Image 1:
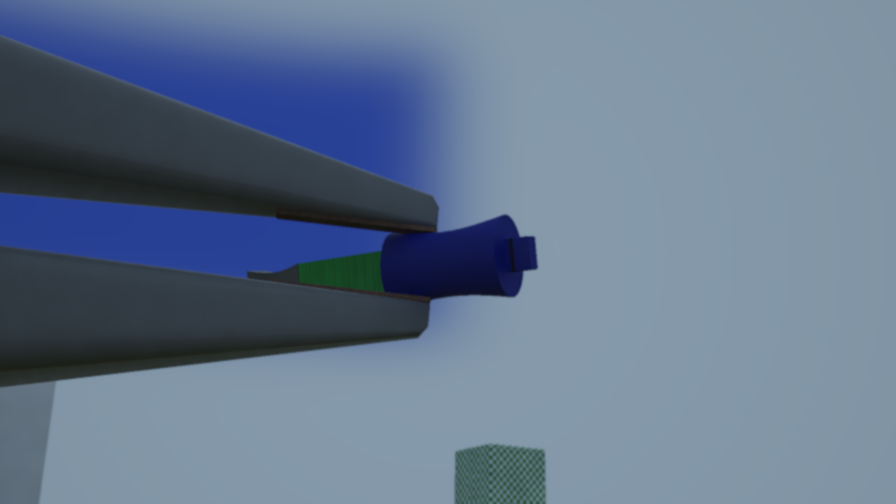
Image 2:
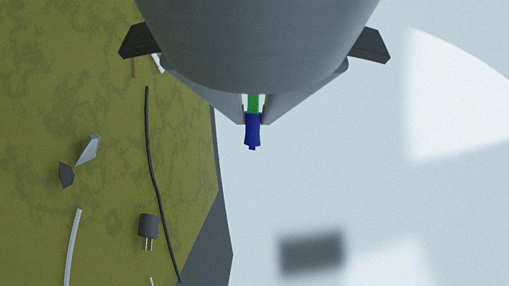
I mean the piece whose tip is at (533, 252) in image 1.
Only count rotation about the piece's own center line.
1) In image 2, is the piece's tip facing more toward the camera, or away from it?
Away
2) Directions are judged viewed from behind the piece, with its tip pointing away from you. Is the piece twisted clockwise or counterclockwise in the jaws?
Clockwise
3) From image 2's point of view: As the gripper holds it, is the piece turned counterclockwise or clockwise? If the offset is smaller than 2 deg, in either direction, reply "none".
Clockwise
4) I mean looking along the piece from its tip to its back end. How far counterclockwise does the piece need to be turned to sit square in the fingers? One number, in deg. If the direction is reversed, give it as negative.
-15.2
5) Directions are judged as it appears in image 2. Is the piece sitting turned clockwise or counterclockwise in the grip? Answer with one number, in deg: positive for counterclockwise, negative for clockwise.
-15.2
